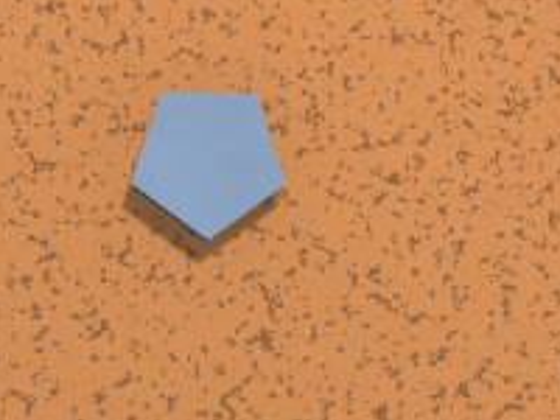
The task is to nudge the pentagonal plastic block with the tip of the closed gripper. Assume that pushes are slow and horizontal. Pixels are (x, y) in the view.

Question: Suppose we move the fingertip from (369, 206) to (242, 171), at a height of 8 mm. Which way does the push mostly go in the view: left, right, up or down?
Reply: left

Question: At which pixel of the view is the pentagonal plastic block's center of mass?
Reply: (207, 161)

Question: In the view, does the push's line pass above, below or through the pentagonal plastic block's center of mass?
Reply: Through it

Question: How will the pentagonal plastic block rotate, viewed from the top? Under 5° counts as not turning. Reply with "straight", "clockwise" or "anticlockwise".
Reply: straight
